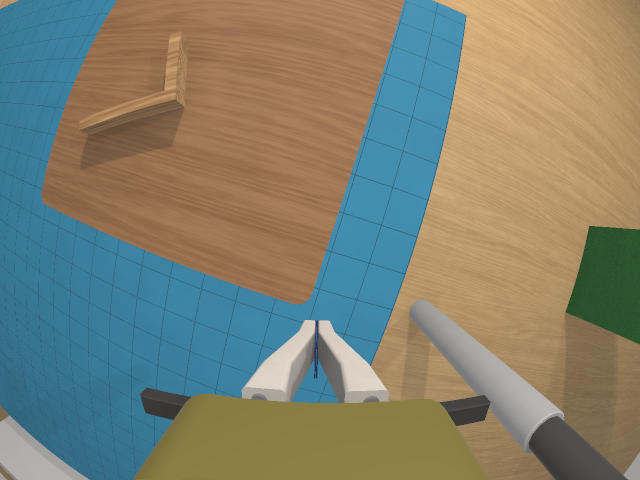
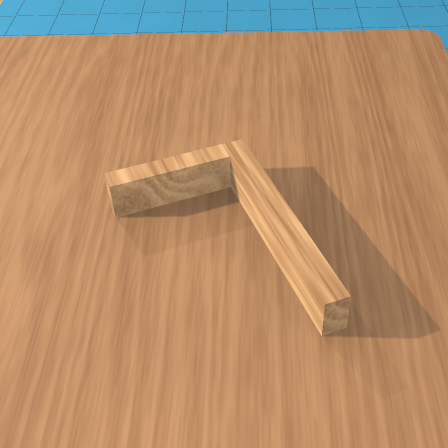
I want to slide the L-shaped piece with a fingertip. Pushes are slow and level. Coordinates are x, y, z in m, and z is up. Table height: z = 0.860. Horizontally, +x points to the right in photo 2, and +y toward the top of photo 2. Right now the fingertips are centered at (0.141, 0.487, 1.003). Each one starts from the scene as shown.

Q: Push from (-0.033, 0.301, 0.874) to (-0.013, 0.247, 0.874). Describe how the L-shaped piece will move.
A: It slides along with almost no turn.

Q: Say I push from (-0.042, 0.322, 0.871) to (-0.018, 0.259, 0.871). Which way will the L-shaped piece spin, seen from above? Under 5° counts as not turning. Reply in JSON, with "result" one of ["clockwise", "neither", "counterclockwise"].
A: {"result": "neither"}

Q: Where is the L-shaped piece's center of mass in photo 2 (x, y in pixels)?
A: (237, 209)

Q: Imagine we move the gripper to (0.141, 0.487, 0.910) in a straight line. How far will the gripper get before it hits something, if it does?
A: All the way

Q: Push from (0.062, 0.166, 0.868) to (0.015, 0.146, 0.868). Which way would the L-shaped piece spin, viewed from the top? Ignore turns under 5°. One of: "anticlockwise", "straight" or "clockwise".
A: clockwise

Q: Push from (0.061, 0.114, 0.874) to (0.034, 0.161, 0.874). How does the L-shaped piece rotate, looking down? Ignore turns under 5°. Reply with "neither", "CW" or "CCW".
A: neither
